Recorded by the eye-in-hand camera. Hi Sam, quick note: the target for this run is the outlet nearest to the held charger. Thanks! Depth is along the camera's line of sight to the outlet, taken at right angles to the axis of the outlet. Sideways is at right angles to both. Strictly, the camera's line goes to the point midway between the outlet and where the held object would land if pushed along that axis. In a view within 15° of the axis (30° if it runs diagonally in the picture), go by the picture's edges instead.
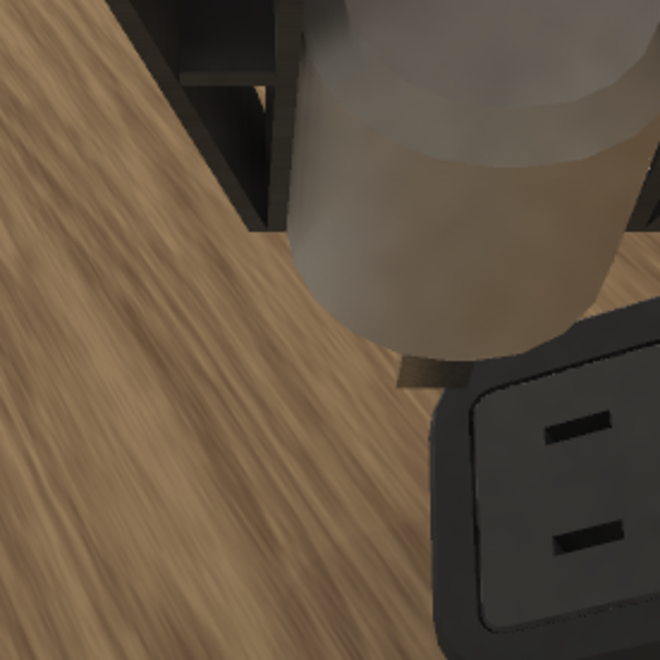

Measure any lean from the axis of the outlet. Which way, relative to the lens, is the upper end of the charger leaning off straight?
Toward the lens
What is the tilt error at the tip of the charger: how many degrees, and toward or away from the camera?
26.8° away from the camera
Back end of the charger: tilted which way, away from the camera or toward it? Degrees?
Toward the camera, 26.8°
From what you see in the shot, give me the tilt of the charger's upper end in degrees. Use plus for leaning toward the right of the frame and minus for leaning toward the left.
20.8°
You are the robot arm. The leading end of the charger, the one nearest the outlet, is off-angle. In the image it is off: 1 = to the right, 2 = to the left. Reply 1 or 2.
2
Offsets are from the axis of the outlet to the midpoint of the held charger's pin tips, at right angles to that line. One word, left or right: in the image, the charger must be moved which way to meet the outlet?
right
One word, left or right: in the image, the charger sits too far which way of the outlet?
left
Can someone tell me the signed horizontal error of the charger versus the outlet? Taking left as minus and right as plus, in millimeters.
-3 mm
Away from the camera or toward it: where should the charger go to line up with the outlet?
Toward it
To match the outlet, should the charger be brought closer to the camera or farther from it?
Closer
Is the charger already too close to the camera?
No
